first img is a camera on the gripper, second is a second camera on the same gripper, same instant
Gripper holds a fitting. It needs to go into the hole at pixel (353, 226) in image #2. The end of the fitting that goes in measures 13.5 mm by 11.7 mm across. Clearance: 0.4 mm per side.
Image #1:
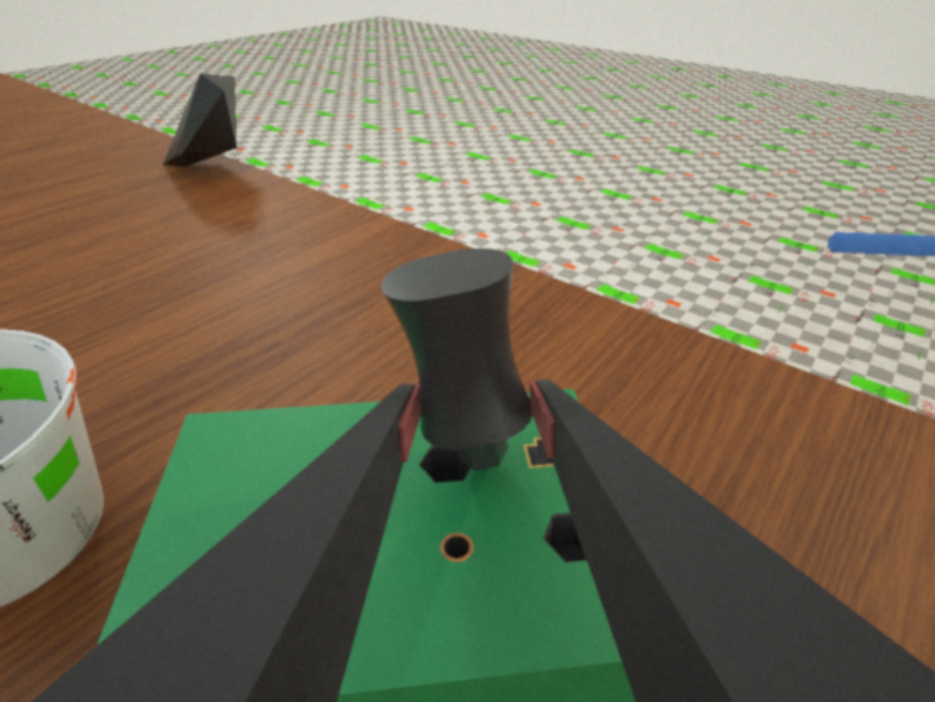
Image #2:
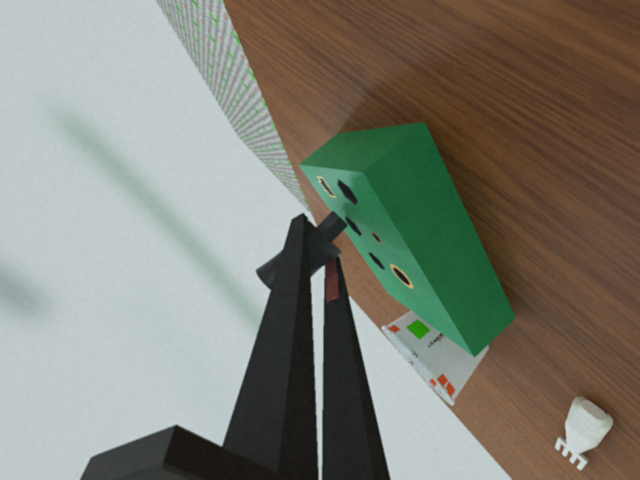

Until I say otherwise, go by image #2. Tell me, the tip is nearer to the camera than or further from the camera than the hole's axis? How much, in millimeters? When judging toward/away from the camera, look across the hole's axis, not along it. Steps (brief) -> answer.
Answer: Image #2: tip at (340, 218), hole at (353, 226)
Image #1: tip at (484, 454), hole at (447, 462)
Let g be the gap along the axis, d the offset away from image #2's camera, and s the offset downward in image #2
s ≈ -8.2 mm
In image #2 it looks 2.4 mm out along the axis: 0.98 g + 0.22 d + 0.01 s = 2.4
In image #1 it looks 1.8 mm out along the axis: 0.66 g + 0.65 d - 0.37 s = 1.8
Solving: g = 3.8 mm, d = -5.8 mm
Answer: Nearer, 5.8 mm
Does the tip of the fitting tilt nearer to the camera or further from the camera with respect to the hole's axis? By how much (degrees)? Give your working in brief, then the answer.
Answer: If it were straight, the fitting would be seen about 78° from end-on
It's seen about 88° from end-on
Its back end leans 88 - 78 = 10° further from the camera, so its tip points nearer to the camera
Answer: Nearer, 10 degrees
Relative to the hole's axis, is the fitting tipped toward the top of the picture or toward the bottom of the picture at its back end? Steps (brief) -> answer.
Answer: Tip at (340, 218)
20 mm back along its center line: (316, 243)
If it were straight, that would be at (313, 240)
The difference has a component of 3.6 px toward the bottom of the picture
At about 1.77 px/mm, that's 3.6 / 1.77 = 2.0 mm
Its back end leans asin(2.0 / 20) = 6° that way, so its tip points toward the top of the picture
Answer: Down
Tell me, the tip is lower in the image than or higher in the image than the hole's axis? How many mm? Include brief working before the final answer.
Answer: Tip at (340, 218), hole at (353, 226)
Gap along the axis ≈ 3.7 mm
Pushed straight in, it lands at (345, 214)
Its miss has a component of 14.3 px toward the top of the picture
Scale that way ≈ 1.74 px/mm
Offset = 14.3 / 1.74 = 8.2 mm
Answer: Higher, 8.2 mm
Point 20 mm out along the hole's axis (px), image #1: (446, 409)
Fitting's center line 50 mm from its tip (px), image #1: (450, 289)
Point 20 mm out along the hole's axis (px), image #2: (327, 248)
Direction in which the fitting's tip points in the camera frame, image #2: [0.69, -0.72, -0.06]
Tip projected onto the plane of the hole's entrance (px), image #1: (483, 464)
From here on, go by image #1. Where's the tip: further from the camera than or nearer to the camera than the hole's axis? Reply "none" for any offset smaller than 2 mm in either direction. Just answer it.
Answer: none
